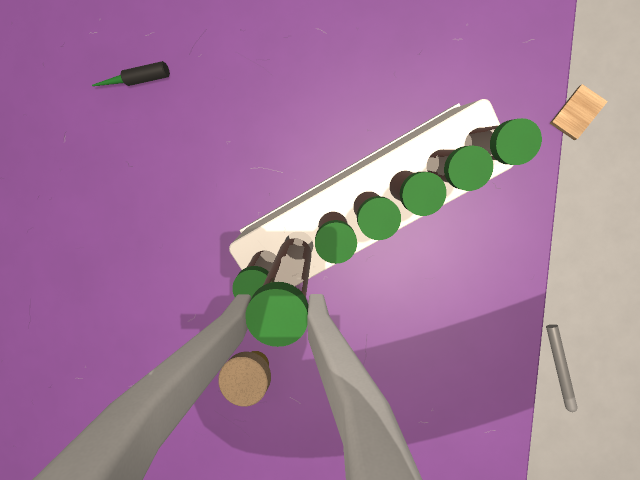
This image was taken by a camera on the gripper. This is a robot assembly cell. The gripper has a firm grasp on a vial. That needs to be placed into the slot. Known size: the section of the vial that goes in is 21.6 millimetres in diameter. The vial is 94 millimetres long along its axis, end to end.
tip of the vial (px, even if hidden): (295, 253)
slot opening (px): (298, 245)
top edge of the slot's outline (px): (298, 231)
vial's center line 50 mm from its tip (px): (287, 280)
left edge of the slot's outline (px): (283, 245)
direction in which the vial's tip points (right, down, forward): [0.02, -0.25, 0.97]
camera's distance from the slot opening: 27.8 cm
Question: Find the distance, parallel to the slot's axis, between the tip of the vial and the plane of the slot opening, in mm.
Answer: Unclear from nearly end-on: about 24 to 53 mm. A look from the side would help.
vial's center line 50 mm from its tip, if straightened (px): (289, 279)
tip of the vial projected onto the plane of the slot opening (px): (298, 240)
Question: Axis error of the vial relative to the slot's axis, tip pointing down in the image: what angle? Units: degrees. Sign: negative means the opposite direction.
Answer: -1
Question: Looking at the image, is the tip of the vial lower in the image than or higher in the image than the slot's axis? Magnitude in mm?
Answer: higher, 3.8 mm
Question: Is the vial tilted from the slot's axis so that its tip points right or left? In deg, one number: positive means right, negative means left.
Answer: +1
